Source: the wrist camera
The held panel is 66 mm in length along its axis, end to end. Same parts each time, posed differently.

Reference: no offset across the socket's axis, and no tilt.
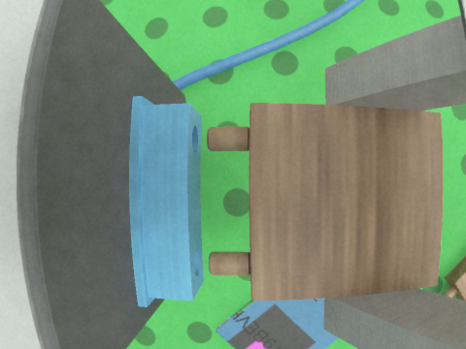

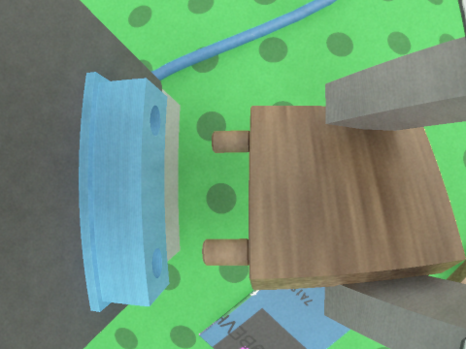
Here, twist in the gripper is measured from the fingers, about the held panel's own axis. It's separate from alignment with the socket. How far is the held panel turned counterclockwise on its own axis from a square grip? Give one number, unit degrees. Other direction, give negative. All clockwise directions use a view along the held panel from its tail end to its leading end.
-31

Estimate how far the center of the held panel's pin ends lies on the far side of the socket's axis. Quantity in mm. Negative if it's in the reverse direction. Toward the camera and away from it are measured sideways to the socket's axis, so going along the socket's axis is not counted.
+13

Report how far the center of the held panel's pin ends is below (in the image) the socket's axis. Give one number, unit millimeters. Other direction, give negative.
0

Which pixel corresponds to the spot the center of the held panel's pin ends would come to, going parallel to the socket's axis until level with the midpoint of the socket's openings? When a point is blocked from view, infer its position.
[169, 191]

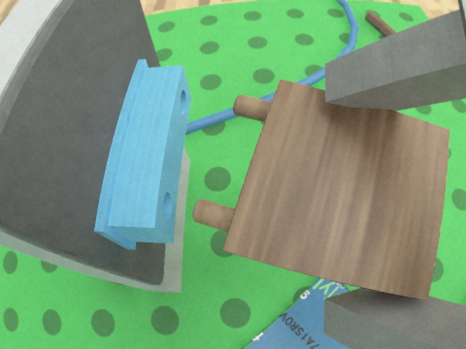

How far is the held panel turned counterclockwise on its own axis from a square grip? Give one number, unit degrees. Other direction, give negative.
-18

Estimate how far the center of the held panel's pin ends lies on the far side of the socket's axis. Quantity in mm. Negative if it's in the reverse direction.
+2

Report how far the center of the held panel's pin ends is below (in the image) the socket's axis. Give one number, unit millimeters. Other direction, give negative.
+1

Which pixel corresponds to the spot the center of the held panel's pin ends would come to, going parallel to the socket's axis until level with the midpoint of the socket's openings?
[177, 154]

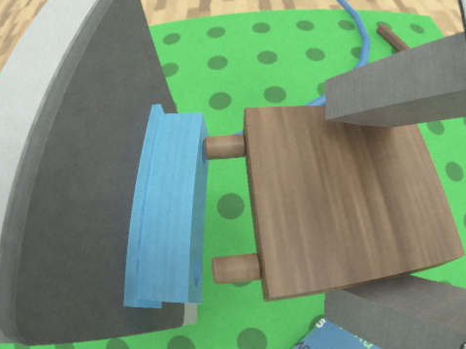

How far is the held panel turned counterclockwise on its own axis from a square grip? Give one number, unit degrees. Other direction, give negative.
-27

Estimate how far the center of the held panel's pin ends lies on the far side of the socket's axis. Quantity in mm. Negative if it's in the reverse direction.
-4

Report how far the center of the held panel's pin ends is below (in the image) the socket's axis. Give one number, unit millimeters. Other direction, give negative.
-1

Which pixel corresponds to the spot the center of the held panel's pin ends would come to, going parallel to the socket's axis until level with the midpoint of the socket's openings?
[196, 204]

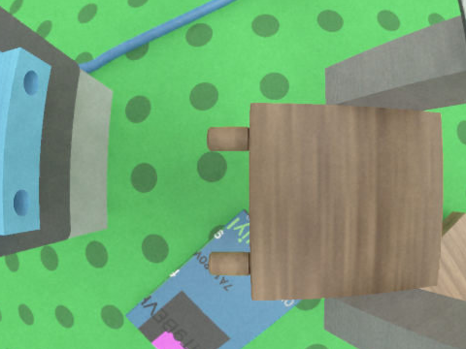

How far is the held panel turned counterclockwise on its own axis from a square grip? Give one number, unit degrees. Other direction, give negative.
0

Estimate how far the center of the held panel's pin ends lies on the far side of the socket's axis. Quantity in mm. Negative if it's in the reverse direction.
+13

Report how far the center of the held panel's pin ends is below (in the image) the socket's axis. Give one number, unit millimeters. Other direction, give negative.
+17

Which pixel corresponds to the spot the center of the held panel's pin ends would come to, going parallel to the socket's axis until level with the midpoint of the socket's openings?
[50, 198]

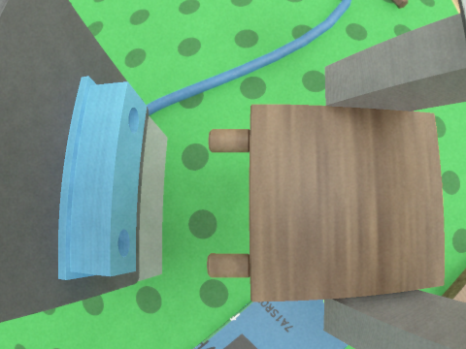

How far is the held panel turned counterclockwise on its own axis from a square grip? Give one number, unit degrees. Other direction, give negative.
-8

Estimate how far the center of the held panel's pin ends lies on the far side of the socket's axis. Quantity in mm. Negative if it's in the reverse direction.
+4

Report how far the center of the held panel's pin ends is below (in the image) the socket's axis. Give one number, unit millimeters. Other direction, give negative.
+6

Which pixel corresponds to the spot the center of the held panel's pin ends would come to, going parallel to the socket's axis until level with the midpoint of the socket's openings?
[133, 201]

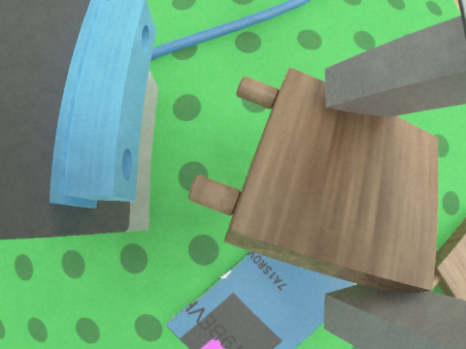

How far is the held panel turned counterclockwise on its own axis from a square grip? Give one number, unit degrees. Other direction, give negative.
-25

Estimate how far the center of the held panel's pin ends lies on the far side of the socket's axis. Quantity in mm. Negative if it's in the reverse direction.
+5

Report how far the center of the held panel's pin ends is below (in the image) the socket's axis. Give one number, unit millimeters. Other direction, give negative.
+9

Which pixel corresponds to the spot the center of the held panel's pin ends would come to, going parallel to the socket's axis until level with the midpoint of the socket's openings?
[140, 130]

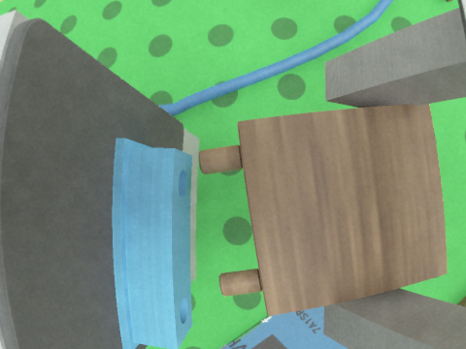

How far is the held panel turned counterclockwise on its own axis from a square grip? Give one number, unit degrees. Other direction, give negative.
0

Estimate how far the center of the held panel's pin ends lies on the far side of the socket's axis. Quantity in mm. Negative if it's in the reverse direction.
+4

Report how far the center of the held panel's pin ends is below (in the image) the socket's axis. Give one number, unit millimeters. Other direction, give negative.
-7

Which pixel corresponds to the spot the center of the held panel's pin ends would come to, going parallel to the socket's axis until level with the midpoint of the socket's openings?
[187, 224]
